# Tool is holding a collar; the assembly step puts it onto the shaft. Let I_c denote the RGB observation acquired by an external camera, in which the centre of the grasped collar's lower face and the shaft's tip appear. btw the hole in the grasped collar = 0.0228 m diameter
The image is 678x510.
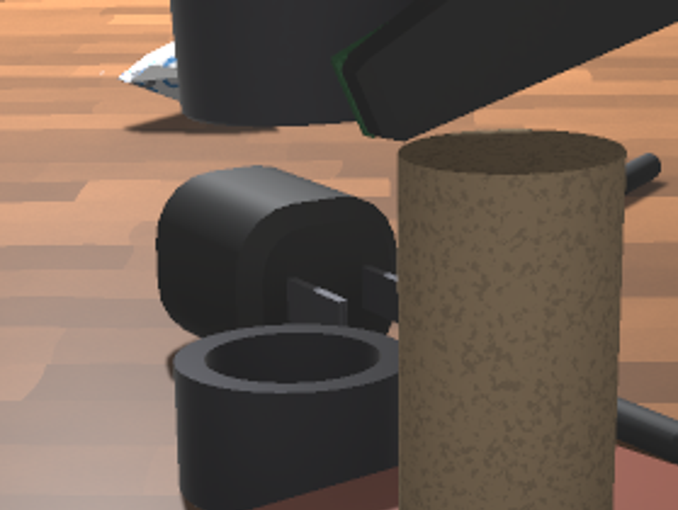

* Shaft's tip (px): (511, 150)
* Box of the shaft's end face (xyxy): [398, 129, 625, 174]
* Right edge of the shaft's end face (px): (626, 149)
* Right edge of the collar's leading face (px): (499, 84)
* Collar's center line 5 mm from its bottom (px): (335, 44)
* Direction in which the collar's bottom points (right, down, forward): [0.09, 0.93, 0.36]
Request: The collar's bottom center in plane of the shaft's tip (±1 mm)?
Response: No
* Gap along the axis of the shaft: 5.8 mm
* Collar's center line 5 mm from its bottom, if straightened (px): (338, 44)
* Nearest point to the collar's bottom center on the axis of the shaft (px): (512, 90)
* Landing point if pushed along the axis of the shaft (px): (340, 157)
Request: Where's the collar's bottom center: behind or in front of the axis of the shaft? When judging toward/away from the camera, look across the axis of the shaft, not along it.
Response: In front
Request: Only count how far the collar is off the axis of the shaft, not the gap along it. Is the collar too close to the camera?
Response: Yes.
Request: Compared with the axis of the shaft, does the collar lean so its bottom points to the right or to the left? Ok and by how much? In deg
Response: Right, 4 deg
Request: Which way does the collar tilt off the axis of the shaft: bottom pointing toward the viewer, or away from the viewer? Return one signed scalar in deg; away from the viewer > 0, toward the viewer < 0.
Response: -1
